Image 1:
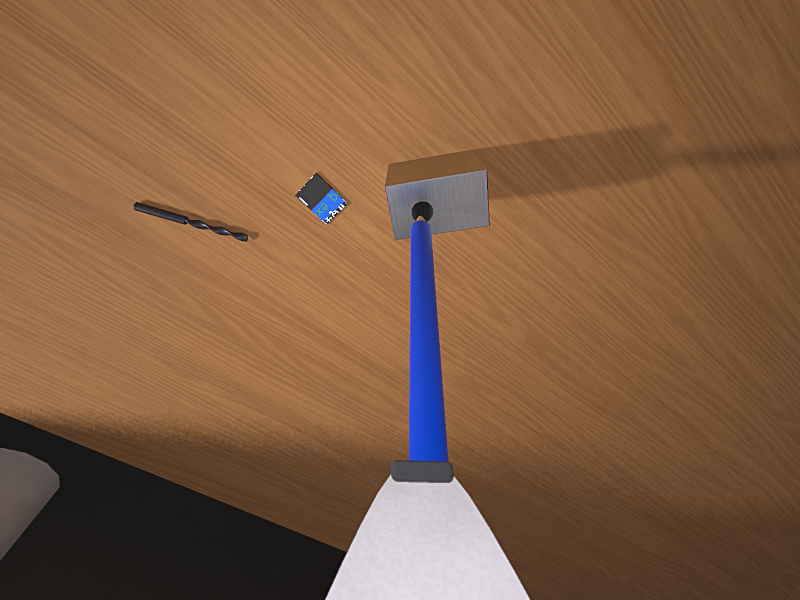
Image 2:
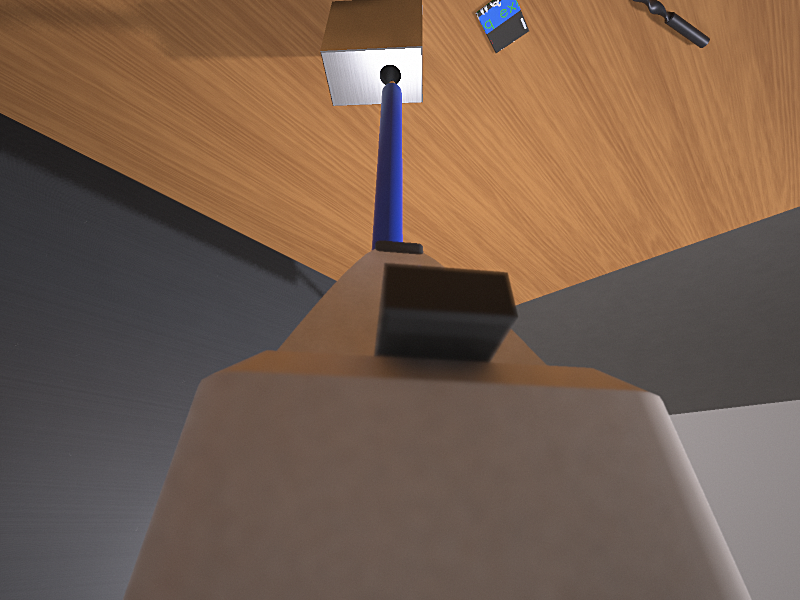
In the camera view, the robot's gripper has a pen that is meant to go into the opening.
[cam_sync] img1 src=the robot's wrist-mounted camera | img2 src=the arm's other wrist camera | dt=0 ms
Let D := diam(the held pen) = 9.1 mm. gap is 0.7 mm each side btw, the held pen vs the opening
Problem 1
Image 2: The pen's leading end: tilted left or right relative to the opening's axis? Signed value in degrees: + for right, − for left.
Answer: -1
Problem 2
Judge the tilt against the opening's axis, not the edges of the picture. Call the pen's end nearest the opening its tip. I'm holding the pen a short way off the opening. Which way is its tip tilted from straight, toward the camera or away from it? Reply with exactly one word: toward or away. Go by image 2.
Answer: away
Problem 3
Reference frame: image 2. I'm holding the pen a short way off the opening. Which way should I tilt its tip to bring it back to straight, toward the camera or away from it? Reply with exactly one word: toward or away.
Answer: toward
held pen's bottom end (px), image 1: (420, 215)
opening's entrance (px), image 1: (422, 212)
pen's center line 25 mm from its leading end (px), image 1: (421, 243)
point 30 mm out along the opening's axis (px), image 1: (425, 236)
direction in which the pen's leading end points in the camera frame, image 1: [0.03, -0.65, 0.76]
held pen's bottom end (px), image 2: (392, 81)
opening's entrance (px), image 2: (390, 75)
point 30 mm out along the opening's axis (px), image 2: (387, 114)
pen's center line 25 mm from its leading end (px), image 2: (391, 105)
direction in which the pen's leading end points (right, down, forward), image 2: [0.00, -0.79, 0.61]
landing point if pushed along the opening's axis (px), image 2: (392, 75)
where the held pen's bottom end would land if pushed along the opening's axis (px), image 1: (420, 212)
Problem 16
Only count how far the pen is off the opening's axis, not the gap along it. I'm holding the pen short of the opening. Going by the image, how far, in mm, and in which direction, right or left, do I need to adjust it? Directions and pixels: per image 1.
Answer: 1.1 mm, right
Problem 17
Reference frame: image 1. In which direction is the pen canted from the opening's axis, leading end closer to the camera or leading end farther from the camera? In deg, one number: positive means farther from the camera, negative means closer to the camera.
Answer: -8
